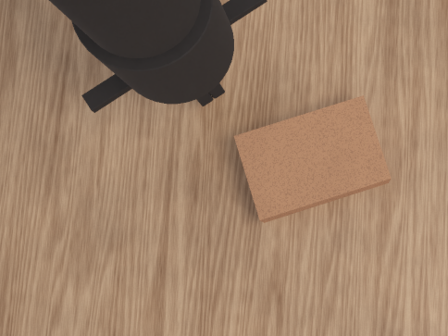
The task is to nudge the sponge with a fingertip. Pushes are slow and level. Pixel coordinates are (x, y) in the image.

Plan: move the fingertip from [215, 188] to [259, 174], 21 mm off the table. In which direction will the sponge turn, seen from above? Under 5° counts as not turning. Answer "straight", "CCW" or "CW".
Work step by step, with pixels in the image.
In the image, it goes mostly right.
The center of mass is at [313, 160].
The push's line passes through the center of mass.
Pushing right, through the center of mass, slides it with almost no turn.
Answer: straight
